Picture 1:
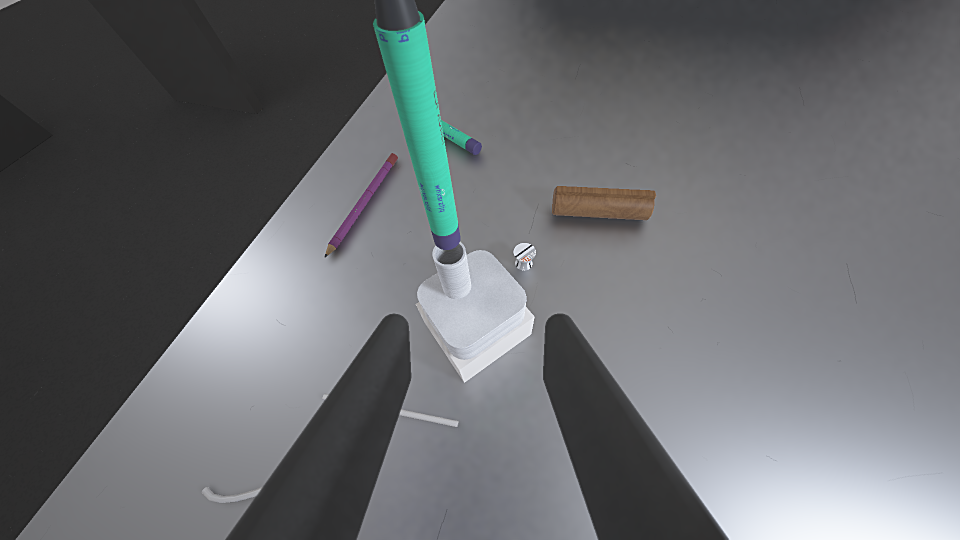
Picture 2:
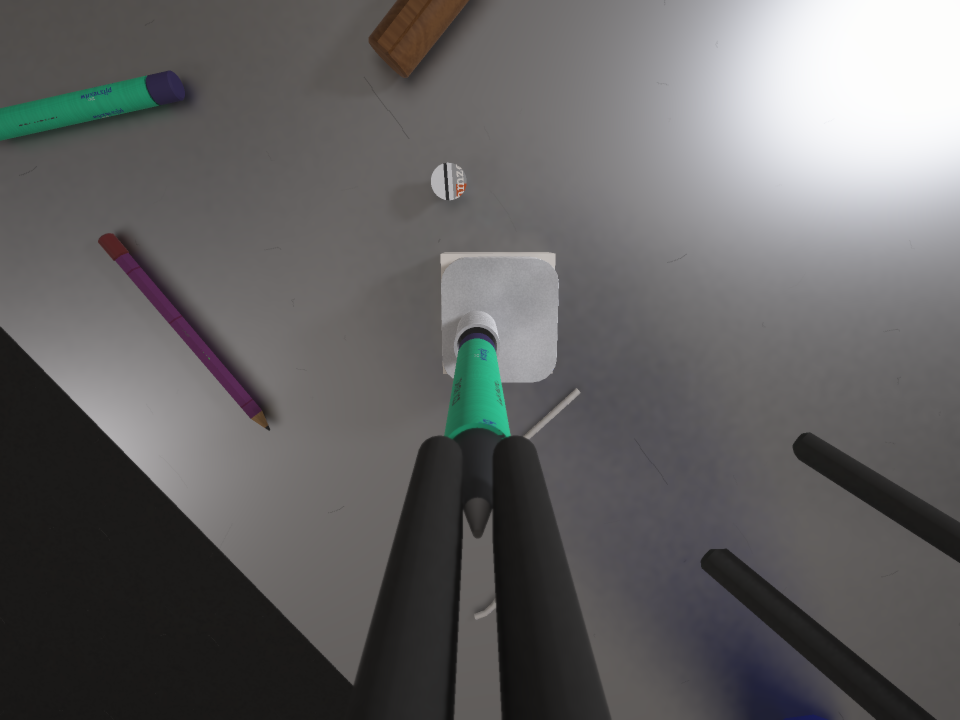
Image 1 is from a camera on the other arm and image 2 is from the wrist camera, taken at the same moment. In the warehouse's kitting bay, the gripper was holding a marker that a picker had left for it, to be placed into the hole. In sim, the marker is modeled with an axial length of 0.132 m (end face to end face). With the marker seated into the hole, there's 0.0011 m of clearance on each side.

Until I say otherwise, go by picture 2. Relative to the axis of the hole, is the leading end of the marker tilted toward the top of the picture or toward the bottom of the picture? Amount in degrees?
0 deg

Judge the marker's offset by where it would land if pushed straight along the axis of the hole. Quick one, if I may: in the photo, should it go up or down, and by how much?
Down, 0.8 mm

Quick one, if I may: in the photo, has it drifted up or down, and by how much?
Up, 0.8 mm
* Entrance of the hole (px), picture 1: (449, 252)
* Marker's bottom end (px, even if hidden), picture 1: (447, 240)
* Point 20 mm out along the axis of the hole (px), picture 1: (443, 230)
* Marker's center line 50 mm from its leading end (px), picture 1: (431, 168)
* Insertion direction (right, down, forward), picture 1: [0.06, 0.53, 0.85]
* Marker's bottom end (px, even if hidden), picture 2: (477, 350)
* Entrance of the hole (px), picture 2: (477, 346)
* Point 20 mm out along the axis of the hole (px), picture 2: (476, 357)
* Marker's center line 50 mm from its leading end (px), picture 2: (477, 384)
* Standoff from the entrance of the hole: 11.0 mm
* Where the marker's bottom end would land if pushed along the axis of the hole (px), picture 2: (477, 344)
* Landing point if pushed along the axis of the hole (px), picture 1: (450, 251)
